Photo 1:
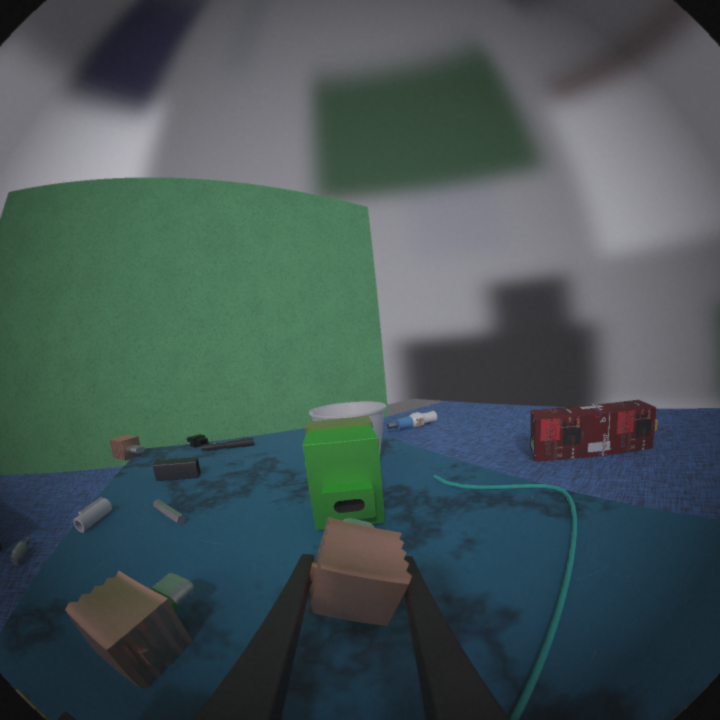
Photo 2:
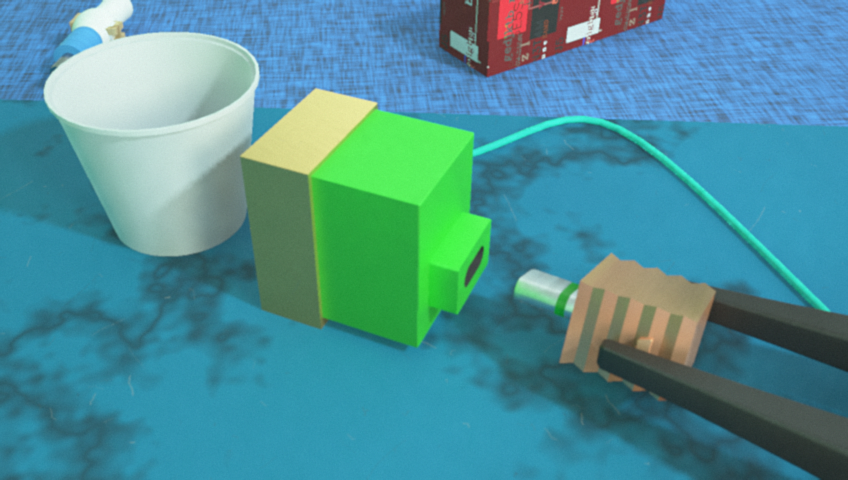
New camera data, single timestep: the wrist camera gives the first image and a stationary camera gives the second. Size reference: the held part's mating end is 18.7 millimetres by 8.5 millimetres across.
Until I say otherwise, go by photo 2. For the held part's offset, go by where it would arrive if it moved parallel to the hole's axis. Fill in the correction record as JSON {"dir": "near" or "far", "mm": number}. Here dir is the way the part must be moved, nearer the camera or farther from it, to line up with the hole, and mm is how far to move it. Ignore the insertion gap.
{"dir": "near", "mm": 5}
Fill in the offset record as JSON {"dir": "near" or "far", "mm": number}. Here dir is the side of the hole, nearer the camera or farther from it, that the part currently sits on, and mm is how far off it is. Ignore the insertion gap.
{"dir": "far", "mm": 5}
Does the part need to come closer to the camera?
Yes.
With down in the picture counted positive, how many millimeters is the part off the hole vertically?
1 mm
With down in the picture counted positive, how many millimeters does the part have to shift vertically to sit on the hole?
-1 mm
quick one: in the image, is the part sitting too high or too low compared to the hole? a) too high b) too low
b
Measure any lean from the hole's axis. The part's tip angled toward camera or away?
away
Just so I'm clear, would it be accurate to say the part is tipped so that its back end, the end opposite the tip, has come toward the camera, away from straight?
Yes
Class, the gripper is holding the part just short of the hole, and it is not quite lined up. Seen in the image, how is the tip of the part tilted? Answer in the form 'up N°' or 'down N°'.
up 3°
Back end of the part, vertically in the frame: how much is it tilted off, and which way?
3°, down
